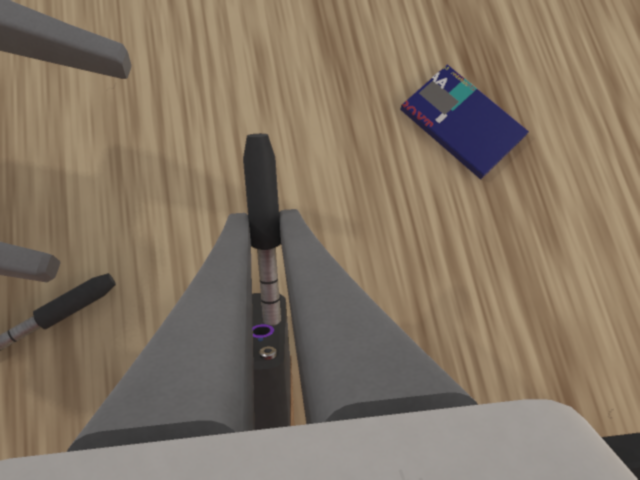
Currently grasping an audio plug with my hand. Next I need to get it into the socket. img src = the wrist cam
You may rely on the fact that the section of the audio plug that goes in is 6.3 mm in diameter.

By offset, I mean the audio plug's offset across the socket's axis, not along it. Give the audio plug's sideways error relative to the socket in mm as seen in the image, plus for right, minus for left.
+4.1 mm

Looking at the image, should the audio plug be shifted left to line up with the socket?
Yes

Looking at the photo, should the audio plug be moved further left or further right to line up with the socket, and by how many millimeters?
Further left, 4.1 mm

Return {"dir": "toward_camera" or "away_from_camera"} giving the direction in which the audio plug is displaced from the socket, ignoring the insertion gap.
{"dir": "toward_camera"}
